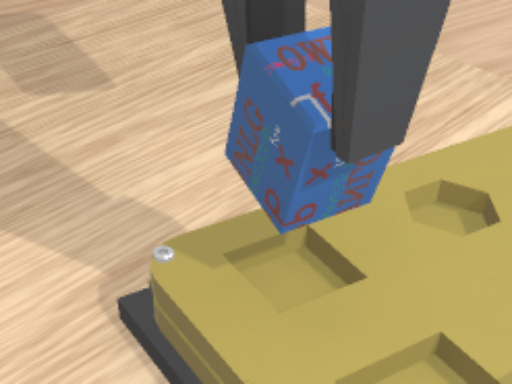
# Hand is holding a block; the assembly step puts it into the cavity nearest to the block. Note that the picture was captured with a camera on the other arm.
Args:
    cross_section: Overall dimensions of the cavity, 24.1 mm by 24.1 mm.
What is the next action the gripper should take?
Swing the block's back end 10° left and 14° away from the camera, pivoting on its leading end. Move the block 0.6 mm right and 0.7 mm towards the camera. Then slide it straight in.

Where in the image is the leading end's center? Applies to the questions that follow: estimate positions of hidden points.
(296, 181)

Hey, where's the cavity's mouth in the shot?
(294, 265)

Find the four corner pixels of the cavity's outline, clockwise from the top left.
(221, 254), (307, 224), (367, 277), (279, 313)

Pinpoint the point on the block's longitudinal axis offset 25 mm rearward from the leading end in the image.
(327, 86)

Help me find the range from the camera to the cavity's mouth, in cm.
18.1 cm

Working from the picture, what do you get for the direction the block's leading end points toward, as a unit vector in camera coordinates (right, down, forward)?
[-0.22, 0.48, 0.85]

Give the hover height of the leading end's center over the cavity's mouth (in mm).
21.4 mm

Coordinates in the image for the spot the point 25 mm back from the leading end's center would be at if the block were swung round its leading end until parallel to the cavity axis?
(304, 64)

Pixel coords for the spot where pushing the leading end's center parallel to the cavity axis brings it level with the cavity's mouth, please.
(291, 263)
